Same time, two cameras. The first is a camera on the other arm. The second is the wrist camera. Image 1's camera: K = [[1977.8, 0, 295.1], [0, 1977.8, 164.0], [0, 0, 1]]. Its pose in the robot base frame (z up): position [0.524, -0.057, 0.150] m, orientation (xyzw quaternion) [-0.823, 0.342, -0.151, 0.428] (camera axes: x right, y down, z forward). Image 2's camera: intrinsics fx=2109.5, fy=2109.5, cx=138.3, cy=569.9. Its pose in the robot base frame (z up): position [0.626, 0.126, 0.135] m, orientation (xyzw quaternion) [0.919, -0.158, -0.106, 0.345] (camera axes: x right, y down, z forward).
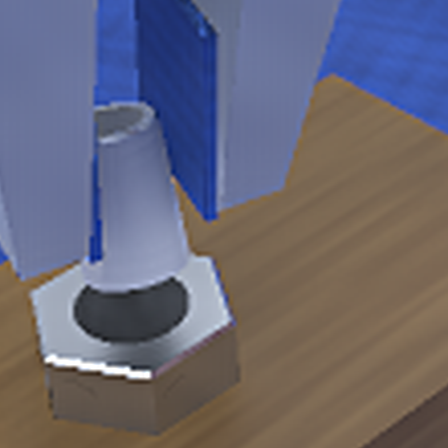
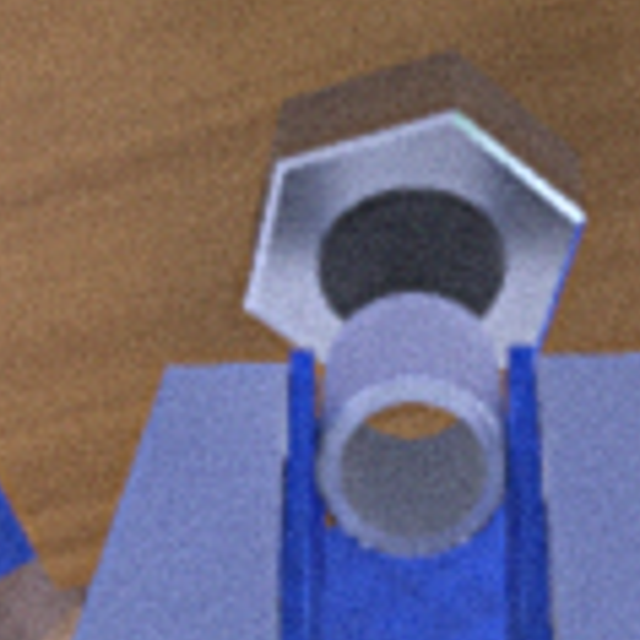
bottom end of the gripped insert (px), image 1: (137, 267)
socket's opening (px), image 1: (131, 305)
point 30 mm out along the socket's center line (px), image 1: (98, 33)
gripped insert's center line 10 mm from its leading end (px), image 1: (113, 165)
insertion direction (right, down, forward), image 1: [0.04, 0.81, 0.59]
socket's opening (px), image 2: (411, 268)
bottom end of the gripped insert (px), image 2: (411, 377)
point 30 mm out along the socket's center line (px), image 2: (416, 624)
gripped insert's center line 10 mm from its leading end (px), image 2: (412, 441)
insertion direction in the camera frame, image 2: [0.09, -0.67, 0.74]
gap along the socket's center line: 6.6 mm
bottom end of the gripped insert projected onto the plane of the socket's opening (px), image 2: (410, 309)
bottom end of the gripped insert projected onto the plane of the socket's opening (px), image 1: (143, 322)

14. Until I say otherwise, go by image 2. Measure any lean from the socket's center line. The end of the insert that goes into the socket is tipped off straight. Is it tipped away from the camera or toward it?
away

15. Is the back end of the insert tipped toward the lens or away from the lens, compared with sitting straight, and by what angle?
Toward the lens, 17°

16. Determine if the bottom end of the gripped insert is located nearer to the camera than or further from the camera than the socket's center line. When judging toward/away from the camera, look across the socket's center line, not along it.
further

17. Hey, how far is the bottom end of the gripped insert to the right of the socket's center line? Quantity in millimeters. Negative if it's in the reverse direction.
-0.1

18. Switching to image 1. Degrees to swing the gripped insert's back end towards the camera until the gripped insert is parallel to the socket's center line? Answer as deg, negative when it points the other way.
16

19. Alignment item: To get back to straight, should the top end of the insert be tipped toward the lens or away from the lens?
The top end should be tipped 16° toward the lens.
